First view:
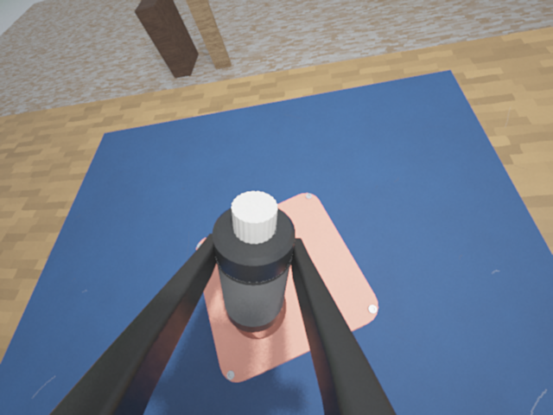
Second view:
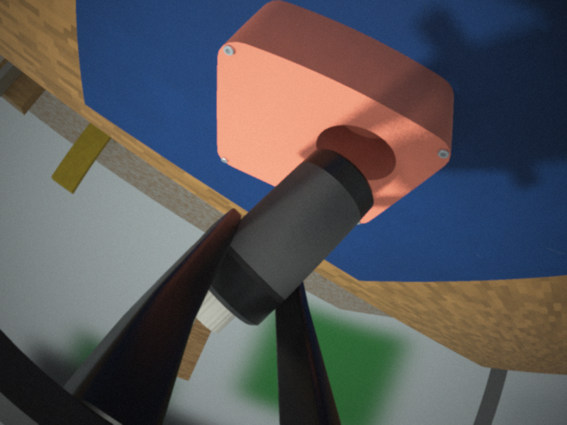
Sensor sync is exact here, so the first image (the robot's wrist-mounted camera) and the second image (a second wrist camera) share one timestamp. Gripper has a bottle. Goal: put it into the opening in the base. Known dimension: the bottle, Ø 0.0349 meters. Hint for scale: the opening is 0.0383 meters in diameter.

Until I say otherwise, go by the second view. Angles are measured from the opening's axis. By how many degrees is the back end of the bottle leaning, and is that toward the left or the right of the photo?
23°, toward the left.
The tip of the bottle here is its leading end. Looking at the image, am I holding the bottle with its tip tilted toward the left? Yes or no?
No
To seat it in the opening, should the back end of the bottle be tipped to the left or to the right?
right
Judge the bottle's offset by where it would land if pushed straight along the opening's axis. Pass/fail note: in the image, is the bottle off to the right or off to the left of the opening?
Off to the left
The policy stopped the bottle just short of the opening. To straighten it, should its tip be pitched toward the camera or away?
Its tip should be pitched away from the camera.
